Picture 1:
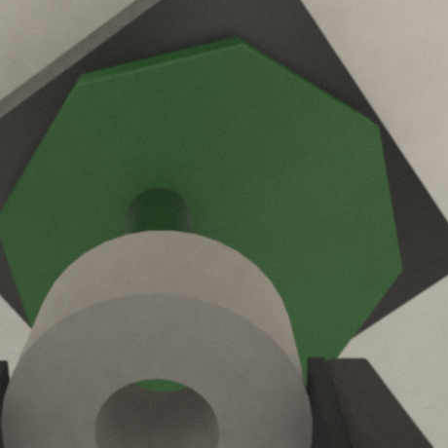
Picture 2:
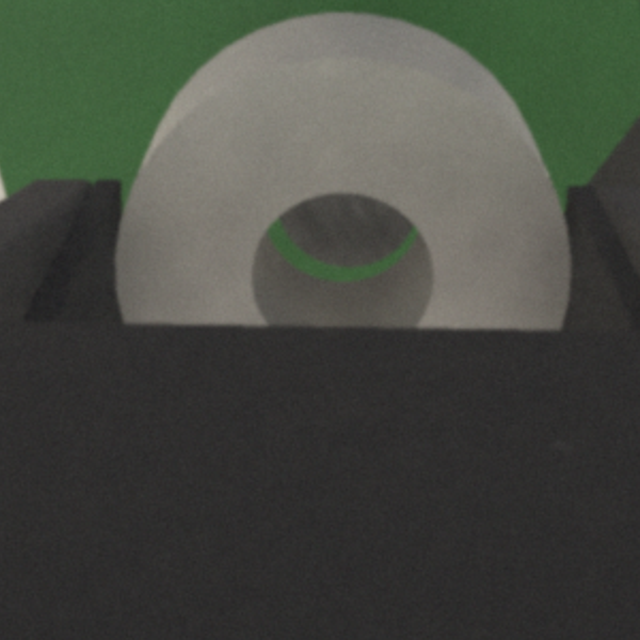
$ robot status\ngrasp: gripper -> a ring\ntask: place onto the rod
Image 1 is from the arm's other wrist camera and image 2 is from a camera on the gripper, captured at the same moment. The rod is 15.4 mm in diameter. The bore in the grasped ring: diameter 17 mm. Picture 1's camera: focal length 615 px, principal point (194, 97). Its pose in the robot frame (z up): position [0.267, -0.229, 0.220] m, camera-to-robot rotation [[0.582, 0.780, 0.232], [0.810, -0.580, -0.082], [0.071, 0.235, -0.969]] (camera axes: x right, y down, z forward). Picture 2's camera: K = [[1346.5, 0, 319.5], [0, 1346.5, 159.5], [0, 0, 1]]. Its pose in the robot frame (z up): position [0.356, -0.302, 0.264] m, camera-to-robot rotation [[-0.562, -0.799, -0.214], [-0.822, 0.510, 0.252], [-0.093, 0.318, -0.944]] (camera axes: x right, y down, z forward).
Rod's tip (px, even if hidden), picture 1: (162, 335)
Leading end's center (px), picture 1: (164, 347)
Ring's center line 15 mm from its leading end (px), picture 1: (158, 414)
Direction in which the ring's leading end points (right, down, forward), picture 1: [0.00, -0.23, 0.97]
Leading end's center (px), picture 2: (342, 208)
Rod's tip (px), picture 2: (346, 201)
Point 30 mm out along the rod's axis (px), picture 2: (321, 321)
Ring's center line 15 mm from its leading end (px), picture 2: (342, 263)
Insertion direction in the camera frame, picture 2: [0.09, -0.32, 0.94]
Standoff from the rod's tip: 2.9 mm
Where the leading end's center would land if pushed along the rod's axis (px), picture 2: (344, 198)
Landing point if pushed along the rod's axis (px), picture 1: (163, 336)
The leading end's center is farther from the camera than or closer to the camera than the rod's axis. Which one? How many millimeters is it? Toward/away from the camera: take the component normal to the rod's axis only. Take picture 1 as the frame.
Farther, 0.3 mm
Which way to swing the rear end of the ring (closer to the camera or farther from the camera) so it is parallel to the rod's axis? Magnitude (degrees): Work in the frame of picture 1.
0°
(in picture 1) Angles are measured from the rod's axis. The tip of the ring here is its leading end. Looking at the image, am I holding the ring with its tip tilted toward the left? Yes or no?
No
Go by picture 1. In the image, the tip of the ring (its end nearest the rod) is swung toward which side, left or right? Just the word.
right
